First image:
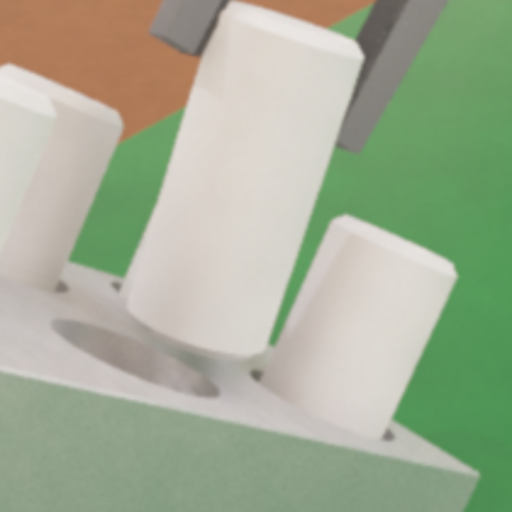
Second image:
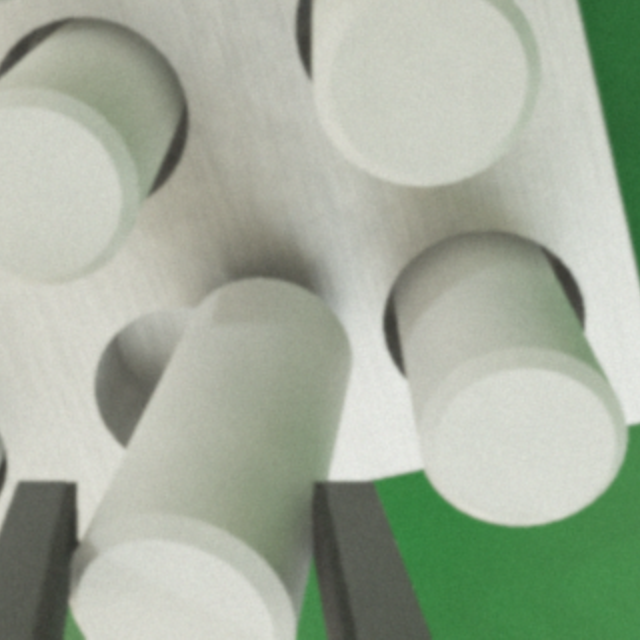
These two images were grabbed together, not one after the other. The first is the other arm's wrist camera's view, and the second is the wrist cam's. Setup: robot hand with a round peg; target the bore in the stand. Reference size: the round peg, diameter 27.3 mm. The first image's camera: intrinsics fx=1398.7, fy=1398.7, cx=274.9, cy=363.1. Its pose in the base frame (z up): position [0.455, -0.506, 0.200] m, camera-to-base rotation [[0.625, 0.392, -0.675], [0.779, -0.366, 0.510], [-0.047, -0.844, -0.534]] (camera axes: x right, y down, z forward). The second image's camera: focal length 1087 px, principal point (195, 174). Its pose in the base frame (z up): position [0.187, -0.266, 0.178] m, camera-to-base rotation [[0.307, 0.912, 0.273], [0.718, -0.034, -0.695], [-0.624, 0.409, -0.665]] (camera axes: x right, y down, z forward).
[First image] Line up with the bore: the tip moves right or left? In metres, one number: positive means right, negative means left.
-0.008
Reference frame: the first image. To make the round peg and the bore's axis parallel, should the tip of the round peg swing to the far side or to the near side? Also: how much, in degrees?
Near side, 7.4°
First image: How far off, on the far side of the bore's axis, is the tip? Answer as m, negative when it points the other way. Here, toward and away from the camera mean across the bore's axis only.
+0.017
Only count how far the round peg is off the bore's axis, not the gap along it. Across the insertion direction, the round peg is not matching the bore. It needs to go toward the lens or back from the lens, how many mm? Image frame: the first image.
Toward the lens, 17 mm.
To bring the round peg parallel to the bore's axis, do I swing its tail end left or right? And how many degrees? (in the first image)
Right, 5.8°
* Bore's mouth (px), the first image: (136, 357)
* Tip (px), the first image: (193, 334)
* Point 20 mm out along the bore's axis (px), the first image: (181, 254)
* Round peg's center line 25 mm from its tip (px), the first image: (233, 210)
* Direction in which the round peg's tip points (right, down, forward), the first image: [-0.31, 0.91, 0.28]
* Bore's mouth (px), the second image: (186, 393)
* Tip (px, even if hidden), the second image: (270, 346)
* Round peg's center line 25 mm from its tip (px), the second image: (238, 437)
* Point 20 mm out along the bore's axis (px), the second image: (172, 458)
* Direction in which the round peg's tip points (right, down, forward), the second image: [0.25, -0.38, 0.89]
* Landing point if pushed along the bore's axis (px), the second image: (272, 332)
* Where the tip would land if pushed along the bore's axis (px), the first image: (182, 359)
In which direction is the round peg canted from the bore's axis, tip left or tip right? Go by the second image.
Right
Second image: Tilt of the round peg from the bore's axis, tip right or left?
Right
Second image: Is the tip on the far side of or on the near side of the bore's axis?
Near side
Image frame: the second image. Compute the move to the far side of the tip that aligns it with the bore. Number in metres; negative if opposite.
+0.014
